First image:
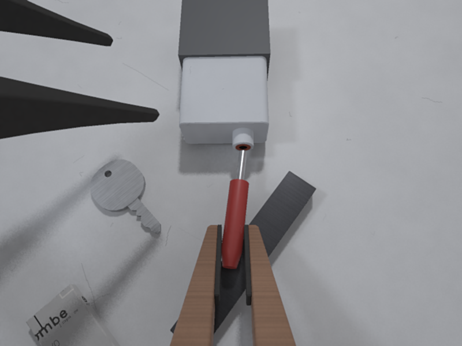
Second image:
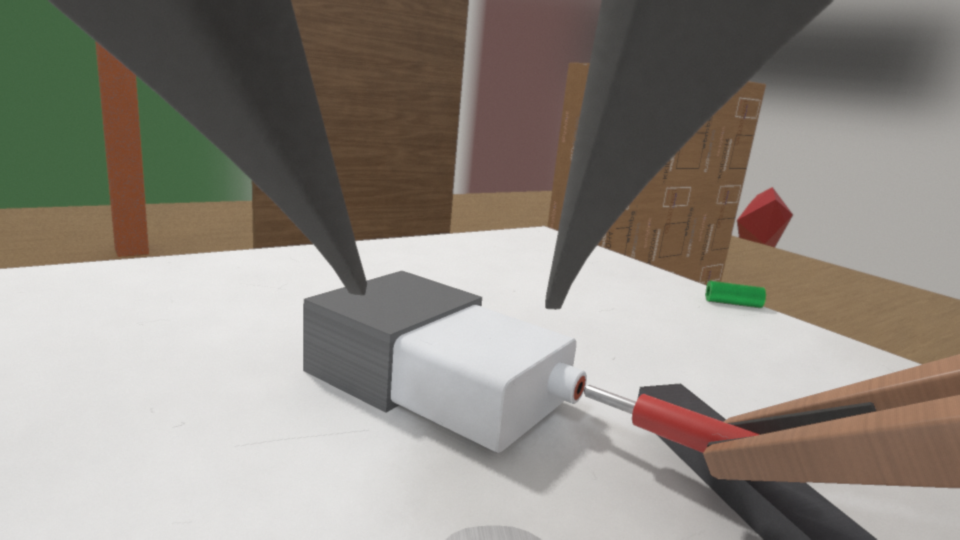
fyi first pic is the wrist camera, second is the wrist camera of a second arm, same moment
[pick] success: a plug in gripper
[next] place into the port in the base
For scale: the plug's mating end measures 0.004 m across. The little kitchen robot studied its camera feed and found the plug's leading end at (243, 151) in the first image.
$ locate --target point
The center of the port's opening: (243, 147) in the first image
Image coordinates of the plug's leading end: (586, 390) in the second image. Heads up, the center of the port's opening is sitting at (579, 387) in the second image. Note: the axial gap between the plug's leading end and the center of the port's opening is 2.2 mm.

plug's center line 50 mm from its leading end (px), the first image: (231, 246)
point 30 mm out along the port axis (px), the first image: (243, 203)
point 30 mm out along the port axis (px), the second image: (674, 424)
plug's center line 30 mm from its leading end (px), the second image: (679, 424)
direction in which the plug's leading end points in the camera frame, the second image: [-0.75, -0.19, 0.63]
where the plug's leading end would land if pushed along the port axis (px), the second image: (579, 387)
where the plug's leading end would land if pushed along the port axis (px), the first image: (243, 147)
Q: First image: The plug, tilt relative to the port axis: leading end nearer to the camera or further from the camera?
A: further
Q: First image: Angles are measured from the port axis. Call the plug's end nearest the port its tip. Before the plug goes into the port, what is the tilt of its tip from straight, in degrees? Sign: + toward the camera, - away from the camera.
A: -4°
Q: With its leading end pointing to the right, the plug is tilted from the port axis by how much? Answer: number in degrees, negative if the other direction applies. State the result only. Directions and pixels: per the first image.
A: +6
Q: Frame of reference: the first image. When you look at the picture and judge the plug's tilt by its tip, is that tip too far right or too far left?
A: The tip is too far right.
